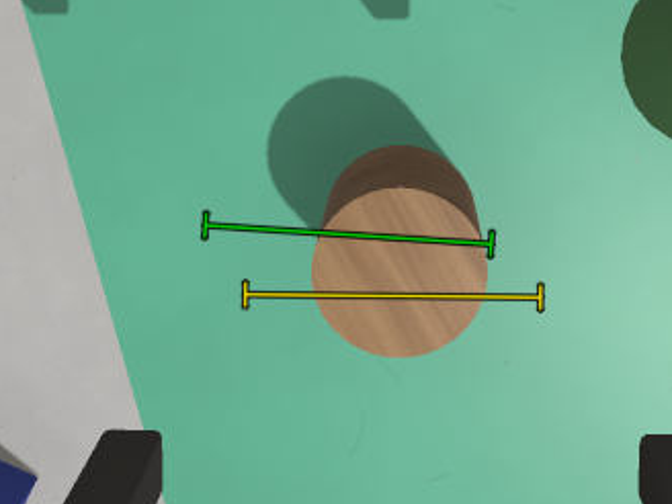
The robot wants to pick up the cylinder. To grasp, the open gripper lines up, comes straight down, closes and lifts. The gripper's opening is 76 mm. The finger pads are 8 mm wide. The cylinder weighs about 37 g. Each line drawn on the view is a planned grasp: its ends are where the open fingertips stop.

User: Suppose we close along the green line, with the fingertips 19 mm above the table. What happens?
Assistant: It's held firmly, and lifts cleanly.
